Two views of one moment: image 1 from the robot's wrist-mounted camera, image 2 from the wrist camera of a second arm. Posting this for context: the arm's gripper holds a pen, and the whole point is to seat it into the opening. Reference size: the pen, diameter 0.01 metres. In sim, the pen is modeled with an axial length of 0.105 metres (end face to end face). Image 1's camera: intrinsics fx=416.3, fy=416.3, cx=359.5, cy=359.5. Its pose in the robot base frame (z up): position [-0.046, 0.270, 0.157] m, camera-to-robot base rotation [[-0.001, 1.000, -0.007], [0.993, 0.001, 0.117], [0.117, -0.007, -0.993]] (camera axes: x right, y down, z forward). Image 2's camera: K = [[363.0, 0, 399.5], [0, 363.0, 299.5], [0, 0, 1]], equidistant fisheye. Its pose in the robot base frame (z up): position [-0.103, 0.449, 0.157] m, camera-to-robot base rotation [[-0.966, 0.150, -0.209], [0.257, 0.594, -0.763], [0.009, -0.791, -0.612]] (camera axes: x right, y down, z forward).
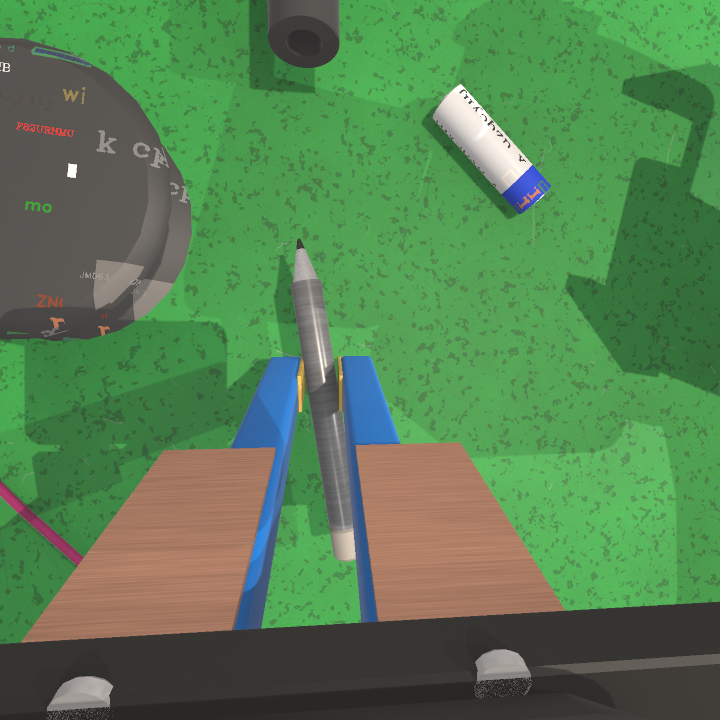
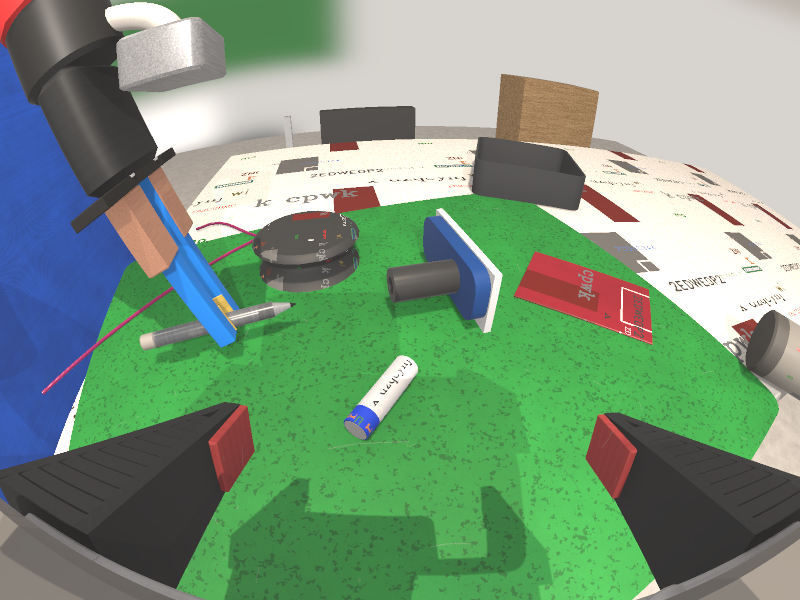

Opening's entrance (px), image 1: [304, 43]
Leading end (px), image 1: [298, 238]
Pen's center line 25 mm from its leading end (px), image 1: [311, 314]
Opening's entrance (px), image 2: [390, 285]
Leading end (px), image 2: [295, 303]
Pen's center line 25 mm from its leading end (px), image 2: [257, 313]
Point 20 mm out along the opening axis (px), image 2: [359, 290]
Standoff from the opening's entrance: 60.7 mm
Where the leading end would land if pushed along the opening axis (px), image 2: [389, 288]
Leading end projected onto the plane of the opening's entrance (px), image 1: [296, 53]
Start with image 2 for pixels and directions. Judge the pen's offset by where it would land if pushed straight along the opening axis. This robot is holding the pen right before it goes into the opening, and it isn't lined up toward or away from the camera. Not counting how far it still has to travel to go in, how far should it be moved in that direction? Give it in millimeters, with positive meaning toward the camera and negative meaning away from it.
+4.5 mm
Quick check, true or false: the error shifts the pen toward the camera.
False
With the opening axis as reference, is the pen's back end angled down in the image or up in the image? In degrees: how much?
5 degrees down
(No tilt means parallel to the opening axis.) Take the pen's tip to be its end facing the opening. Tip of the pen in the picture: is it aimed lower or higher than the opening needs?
higher
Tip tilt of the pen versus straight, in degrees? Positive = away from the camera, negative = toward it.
+7°
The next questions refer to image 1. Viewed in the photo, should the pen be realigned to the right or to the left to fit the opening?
Right
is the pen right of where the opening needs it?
no
